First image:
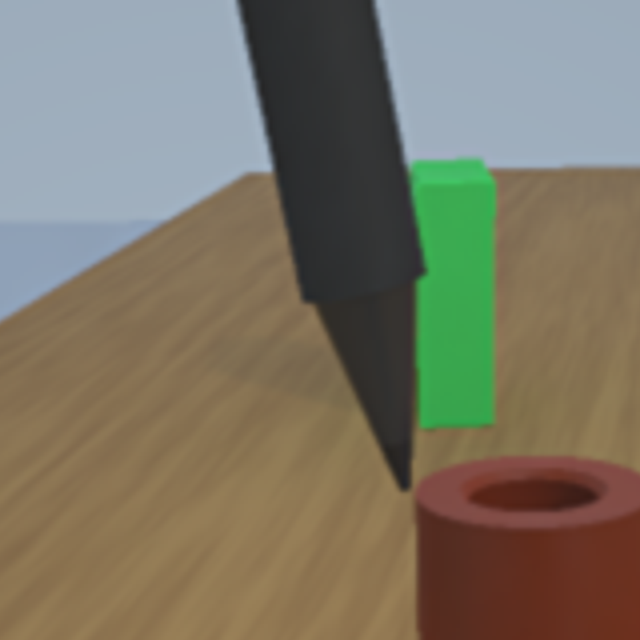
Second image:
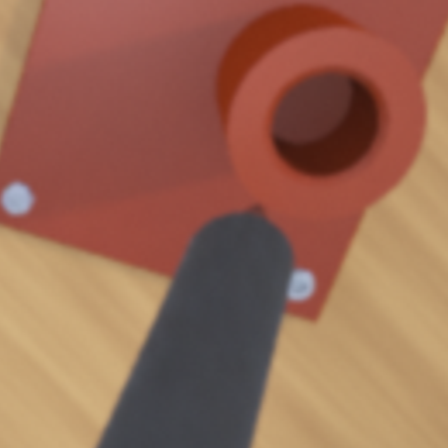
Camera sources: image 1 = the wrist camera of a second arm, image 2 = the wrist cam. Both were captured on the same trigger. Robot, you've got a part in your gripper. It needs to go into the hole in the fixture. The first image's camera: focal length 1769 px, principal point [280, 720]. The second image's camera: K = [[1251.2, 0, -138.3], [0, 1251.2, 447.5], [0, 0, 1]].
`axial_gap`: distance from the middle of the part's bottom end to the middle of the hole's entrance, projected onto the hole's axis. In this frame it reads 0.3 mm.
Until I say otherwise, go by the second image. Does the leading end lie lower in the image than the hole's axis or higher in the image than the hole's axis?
lower
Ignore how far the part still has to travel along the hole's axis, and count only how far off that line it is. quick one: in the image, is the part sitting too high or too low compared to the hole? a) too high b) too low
b
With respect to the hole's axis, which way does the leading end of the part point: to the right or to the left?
right
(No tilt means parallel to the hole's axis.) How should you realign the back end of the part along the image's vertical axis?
Tilt it up
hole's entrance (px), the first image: [533, 489]
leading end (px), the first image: [405, 489]
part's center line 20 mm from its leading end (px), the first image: [364, 287]
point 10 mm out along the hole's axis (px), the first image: [534, 388]
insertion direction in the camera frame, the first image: [0.05, 0.91, 0.42]
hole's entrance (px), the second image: [325, 127]
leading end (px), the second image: [257, 209]
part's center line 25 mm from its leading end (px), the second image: [233, 279]
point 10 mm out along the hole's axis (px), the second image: [335, 140]
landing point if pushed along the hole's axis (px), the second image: [257, 208]
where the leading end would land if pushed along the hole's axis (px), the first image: [405, 492]
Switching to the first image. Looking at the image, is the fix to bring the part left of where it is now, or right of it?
The fix is to bring it right.
